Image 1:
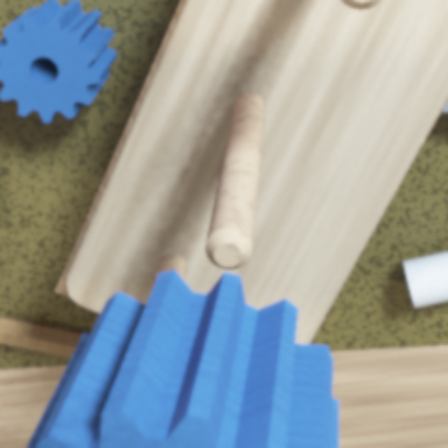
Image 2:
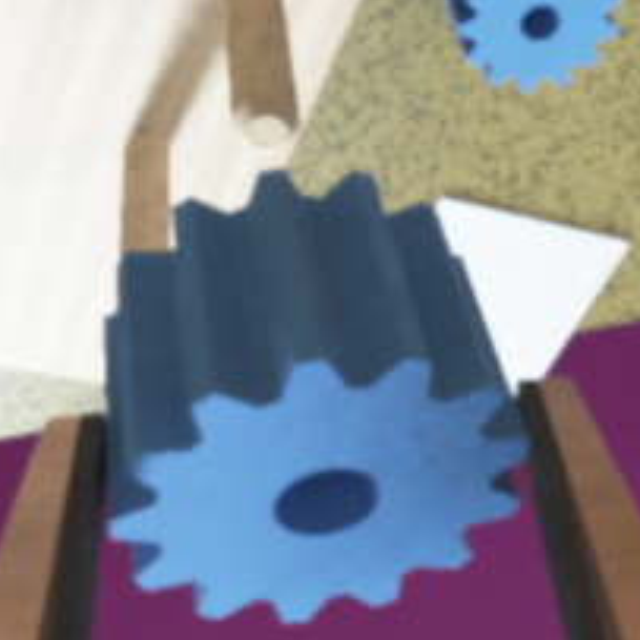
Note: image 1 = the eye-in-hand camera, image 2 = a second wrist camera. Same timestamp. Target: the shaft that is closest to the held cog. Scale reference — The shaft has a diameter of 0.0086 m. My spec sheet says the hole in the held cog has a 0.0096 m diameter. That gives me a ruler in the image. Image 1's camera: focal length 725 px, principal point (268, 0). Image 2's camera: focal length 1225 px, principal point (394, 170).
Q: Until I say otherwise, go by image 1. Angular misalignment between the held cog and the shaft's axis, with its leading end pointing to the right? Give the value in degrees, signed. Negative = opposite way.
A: 4
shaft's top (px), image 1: (227, 255)
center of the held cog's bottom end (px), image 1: (205, 386)
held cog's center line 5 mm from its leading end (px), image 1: (198, 414)
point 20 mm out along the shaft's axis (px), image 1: (216, 334)
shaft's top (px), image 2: (267, 133)
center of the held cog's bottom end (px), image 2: (288, 307)
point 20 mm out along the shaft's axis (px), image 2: (278, 243)
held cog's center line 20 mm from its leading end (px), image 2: (320, 466)
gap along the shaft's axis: 30.1 mm
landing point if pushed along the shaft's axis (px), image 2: (270, 132)
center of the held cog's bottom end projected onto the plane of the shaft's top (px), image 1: (225, 255)
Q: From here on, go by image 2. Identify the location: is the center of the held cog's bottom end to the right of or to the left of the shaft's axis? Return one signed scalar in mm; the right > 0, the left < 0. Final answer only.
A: 0.4
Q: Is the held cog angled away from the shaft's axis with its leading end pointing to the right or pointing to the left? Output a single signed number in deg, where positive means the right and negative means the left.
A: -4
